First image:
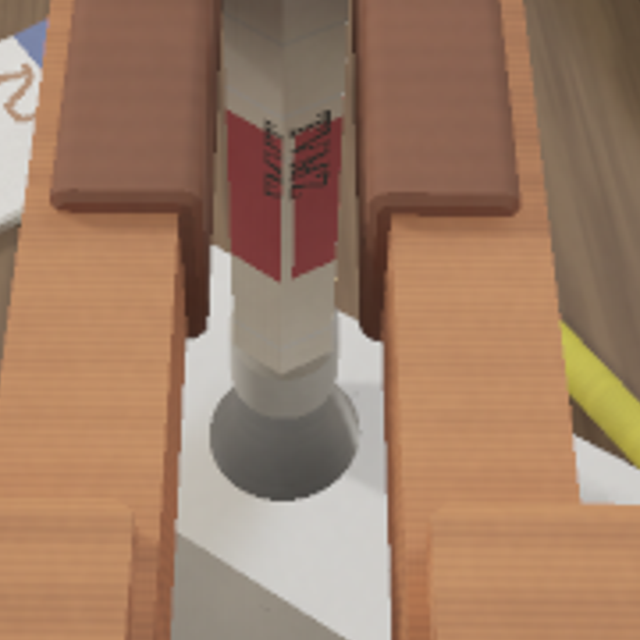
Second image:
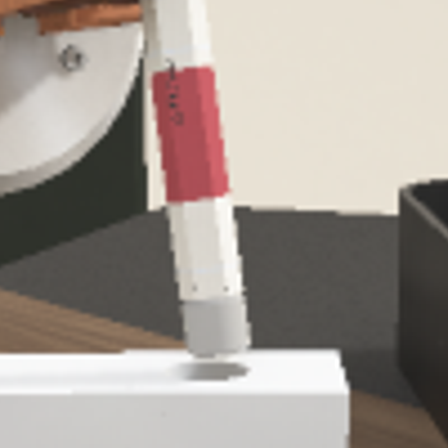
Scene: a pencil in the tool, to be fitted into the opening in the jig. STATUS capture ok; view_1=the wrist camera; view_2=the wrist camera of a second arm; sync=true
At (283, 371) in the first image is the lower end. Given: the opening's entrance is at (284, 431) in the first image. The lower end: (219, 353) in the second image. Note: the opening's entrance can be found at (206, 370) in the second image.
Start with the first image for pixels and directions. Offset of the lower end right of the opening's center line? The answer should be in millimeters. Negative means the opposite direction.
0.4

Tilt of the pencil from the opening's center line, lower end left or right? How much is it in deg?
left, 2 degrees

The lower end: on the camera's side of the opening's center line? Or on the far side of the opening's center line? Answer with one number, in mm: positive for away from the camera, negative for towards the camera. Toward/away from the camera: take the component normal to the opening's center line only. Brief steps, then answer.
The first image: lower end at (283, 371), opening at (284, 431)
The second image: lower end at (219, 353), opening at (206, 370)
Let g be the gap along the axis, d the offset away from the first image's camera, and s the offset to the right in the first image
s ≈ 0.4 mm
In the first image it looks 5.3 mm out along the axis: 0.56 g + 0.83 d = 5.3
In the second image it looks 2.8 mm out along the axis: 0.97 g - 0.19 d - 0.14 s = 2.8
Solving: g = 3.7 mm, d = 3.9 mm
Answer: 3.9

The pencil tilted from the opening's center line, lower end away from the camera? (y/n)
yes
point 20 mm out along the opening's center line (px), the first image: (274, 294)
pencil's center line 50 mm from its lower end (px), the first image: (287, 52)
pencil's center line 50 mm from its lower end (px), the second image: (177, 43)
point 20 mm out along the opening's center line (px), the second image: (205, 250)
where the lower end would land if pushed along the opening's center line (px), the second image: (219, 375)
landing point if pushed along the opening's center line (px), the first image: (285, 395)

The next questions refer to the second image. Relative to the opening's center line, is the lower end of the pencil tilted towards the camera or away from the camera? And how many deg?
towards, 6 degrees

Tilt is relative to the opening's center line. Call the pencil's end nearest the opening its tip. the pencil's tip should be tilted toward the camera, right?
no
